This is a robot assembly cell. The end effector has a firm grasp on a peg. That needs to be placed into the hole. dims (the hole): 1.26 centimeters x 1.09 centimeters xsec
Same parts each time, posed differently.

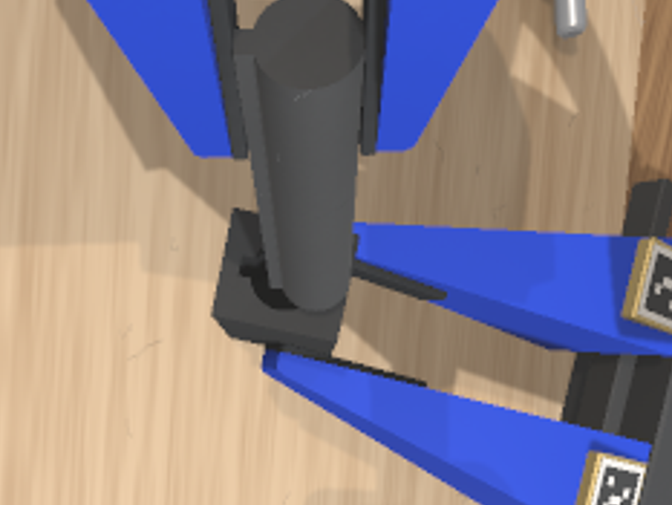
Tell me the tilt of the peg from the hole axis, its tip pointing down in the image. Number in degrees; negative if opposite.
16

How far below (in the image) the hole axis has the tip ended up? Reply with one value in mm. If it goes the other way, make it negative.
0.8

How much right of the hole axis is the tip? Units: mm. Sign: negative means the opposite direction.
4.7
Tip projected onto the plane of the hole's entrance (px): (315, 280)

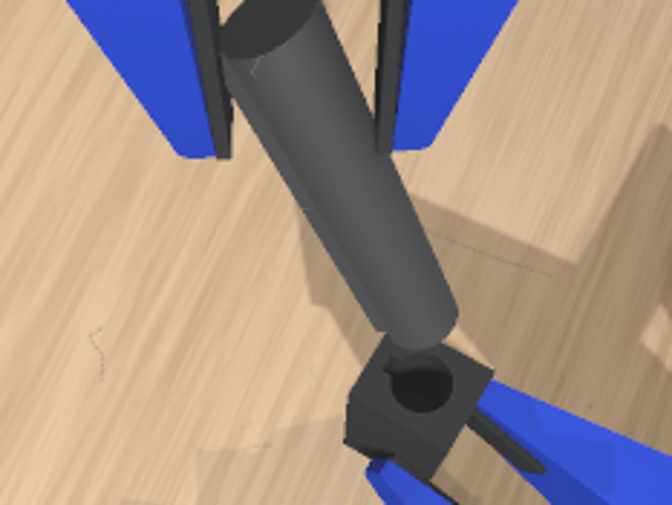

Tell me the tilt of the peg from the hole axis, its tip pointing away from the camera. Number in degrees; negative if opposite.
-7

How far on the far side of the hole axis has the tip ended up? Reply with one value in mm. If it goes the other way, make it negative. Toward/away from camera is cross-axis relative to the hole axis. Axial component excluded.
0.6

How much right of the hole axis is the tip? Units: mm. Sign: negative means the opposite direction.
-3.0
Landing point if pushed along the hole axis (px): (406, 374)

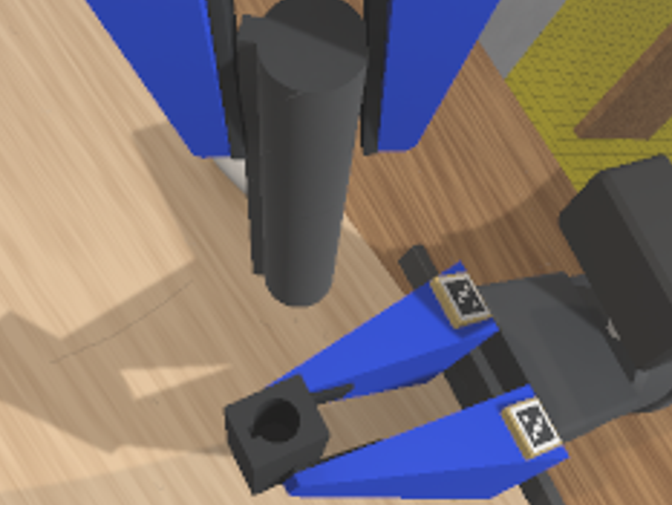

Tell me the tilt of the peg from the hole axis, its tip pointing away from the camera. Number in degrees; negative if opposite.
1

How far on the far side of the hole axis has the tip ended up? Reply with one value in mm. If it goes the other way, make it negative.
4.0

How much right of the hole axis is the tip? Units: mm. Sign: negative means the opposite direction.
0.3
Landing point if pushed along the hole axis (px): (280, 404)

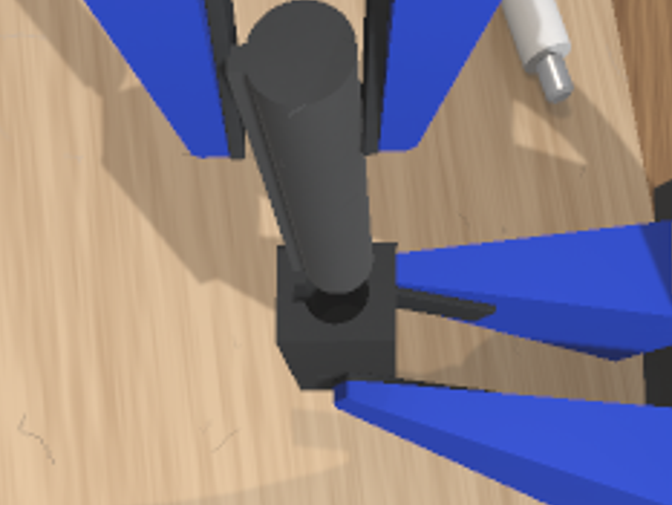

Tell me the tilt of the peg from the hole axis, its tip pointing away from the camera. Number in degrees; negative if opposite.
0

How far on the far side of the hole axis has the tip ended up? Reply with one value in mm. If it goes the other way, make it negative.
1.0

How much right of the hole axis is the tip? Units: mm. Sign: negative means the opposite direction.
1.4
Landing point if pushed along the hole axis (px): (343, 284)

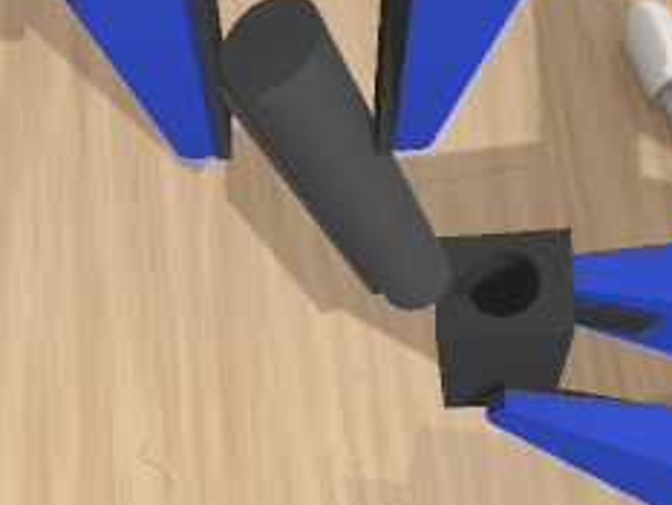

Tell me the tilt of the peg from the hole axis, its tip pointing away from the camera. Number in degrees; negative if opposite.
-1

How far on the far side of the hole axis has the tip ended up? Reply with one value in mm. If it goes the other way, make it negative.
-0.3

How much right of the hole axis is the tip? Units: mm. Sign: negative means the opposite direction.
-12.7
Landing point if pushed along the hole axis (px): (418, 292)

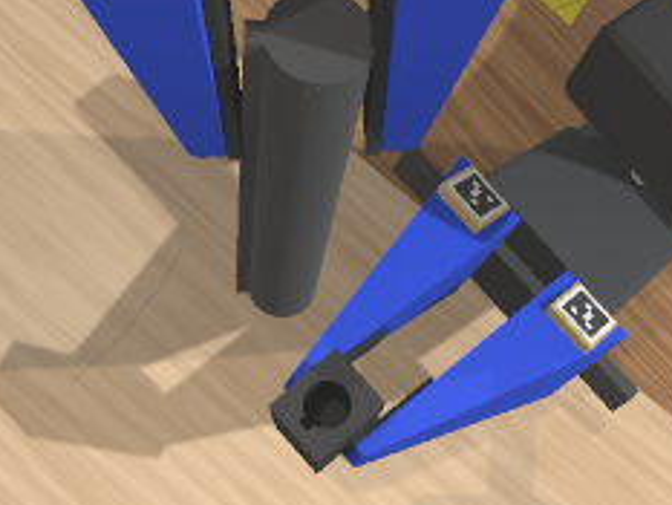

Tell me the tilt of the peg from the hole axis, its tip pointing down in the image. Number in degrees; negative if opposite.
9

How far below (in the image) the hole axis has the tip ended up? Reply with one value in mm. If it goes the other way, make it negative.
-9.2

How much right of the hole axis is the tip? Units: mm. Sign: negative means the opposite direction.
-7.8
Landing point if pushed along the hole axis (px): (291, 363)

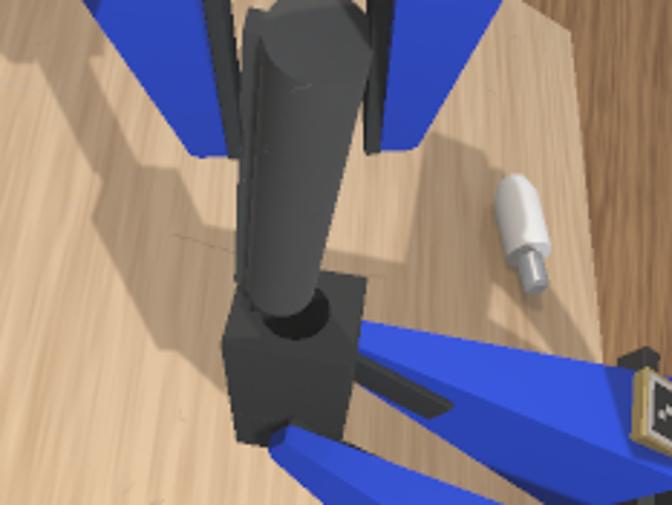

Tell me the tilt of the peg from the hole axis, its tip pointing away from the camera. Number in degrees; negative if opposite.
9

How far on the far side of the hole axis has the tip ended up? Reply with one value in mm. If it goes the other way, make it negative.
1.9

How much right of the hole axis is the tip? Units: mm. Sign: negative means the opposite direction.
-2.2
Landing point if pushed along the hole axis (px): (281, 299)
